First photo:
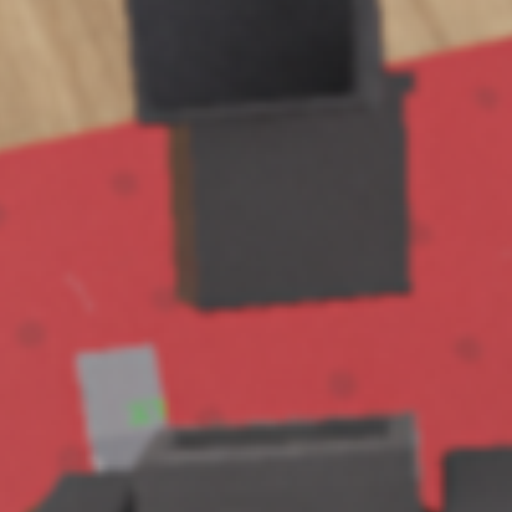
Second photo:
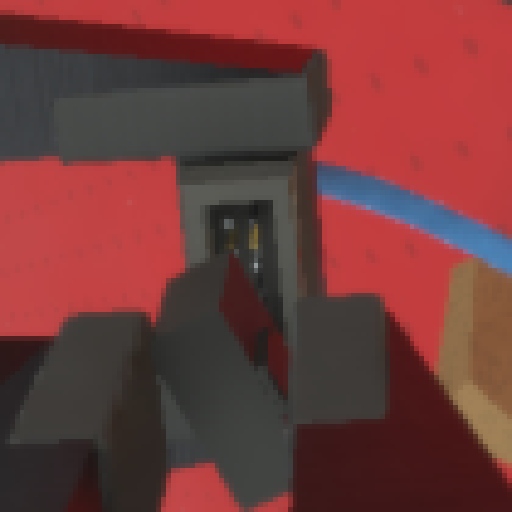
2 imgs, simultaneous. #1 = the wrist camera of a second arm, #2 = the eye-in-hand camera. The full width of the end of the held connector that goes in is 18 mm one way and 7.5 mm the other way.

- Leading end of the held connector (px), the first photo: [293, 299]
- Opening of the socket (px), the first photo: [279, 433]
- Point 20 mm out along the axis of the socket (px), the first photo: [258, 191]
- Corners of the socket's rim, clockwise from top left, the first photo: [176, 430], [391, 416], [388, 437], [162, 452]
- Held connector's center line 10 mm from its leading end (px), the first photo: [288, 176]
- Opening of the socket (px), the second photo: [244, 282]
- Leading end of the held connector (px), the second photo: [240, 336]
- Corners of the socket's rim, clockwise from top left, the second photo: [201, 204], [272, 199], [287, 358], [217, 362]
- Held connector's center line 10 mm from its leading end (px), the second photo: [235, 376]
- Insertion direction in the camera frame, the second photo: [0.04, -0.27, 0.96]
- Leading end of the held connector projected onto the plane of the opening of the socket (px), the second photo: [246, 300]
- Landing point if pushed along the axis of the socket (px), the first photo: [304, 432]
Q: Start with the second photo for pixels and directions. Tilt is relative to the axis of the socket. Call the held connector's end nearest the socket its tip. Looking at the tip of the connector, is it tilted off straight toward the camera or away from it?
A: Toward
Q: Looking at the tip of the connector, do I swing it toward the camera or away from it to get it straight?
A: Away
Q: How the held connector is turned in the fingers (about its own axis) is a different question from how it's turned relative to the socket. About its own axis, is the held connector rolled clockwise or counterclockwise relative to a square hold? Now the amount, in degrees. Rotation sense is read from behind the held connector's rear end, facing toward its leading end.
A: Counterclockwise, 23°
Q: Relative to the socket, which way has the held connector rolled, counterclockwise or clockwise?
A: Counterclockwise
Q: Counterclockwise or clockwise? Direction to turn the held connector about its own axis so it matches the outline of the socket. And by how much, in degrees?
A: Clockwise, 23°
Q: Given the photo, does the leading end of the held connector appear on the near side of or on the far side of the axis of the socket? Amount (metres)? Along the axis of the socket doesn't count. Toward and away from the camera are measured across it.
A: Far side, 0.0020 m
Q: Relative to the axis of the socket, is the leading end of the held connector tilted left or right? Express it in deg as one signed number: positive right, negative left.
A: -1
